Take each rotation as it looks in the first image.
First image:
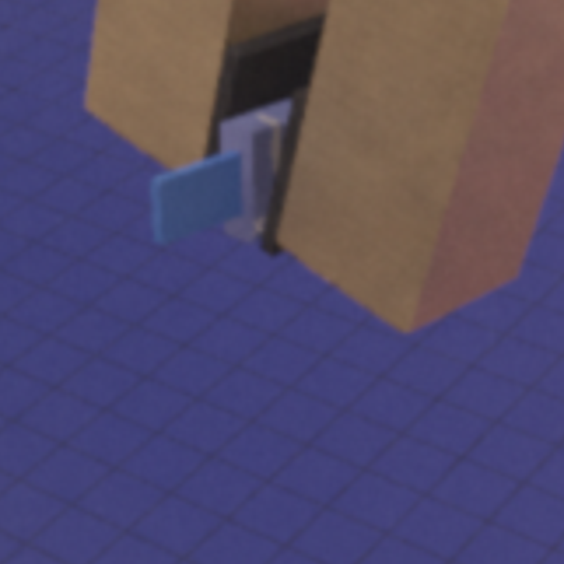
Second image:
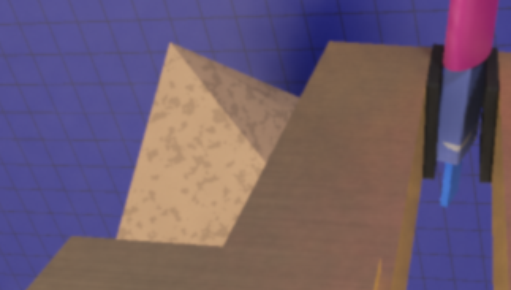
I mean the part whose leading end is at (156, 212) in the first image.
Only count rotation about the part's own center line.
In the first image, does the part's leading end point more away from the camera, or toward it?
toward

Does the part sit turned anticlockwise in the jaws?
yes
